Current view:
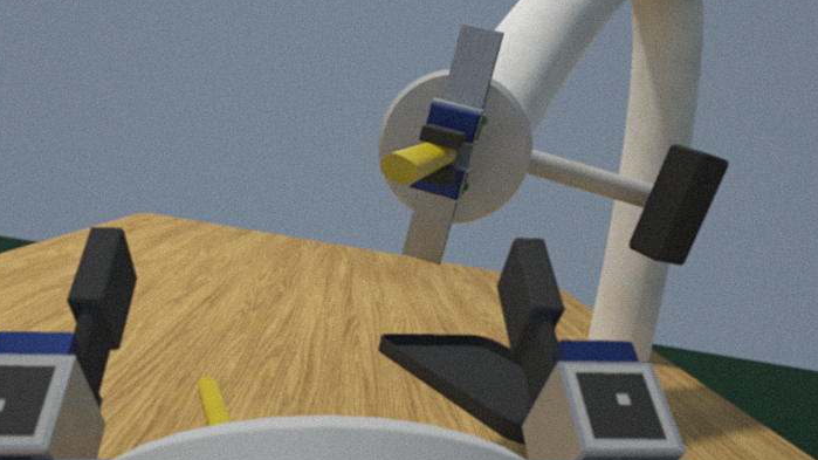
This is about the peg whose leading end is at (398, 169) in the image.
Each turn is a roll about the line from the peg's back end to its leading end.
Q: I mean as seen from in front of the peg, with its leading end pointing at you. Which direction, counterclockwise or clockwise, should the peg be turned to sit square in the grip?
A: Counterclockwise
